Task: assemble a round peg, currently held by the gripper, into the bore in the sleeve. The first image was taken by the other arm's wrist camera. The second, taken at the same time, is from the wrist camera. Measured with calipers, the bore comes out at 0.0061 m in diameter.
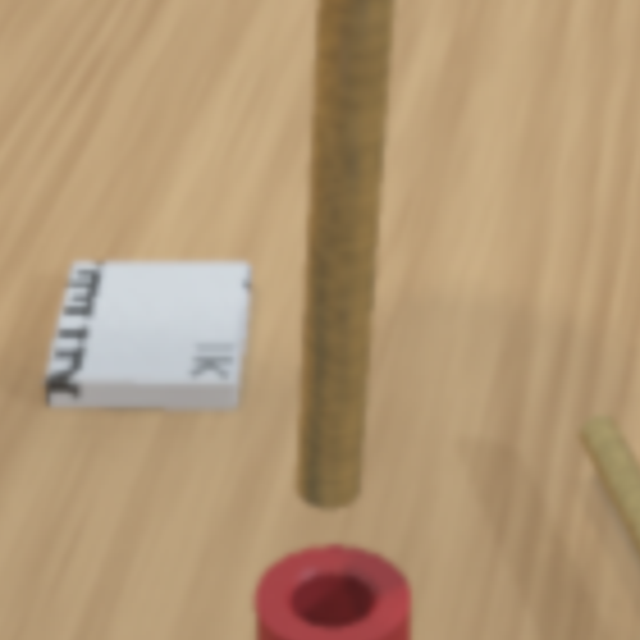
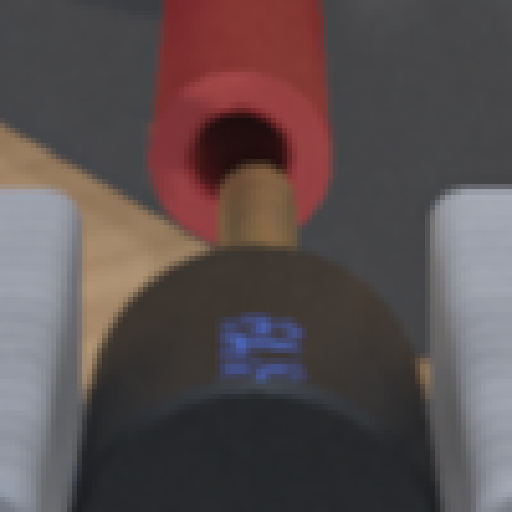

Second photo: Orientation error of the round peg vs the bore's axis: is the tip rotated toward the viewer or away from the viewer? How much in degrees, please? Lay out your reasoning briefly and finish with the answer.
Tip at (257, 203)
50 mm back along its center line: (256, 434)
If it were straight, that would be at (257, 500)
The difference has a component of 65.6 px toward the viewer
At about 20.18 px/mm, that's 65.6 / 20.18 = 3.3 mm
Its tail end leans asin(3.3 / 50) = 4° that way, so its tip points away from the viewer
Answer: 4° away
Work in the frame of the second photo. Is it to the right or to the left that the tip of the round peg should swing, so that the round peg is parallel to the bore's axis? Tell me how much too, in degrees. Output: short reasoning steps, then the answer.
Tip at (257, 203)
50 mm back along its center line: (256, 434)
If it were straight, that would be at (257, 500)
The difference has a component of 1.8 px to the left
At about 21.42 px/mm, that's 1.8 / 21.42 = 0.1 mm
Its tail end leans asin(0.1 / 50) = 0° that way
Answer: 0°
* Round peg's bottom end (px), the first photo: (328, 487)
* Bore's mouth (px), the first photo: (332, 595)
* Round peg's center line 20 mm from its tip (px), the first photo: (341, 247)
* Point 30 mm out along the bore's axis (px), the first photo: (326, 245)
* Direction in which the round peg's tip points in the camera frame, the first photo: [0.01, 0.74, 0.67]
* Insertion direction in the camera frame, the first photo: [0.07, 0.76, 0.65]
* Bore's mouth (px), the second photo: (240, 159)
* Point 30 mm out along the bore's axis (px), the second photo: (238, 306)
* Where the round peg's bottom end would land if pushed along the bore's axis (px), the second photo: (257, 153)
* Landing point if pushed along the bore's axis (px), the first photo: (330, 605)
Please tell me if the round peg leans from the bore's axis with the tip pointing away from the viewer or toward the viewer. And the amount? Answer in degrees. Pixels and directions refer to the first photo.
2° away
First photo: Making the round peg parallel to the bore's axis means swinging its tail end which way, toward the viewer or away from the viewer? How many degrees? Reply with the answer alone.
2° away
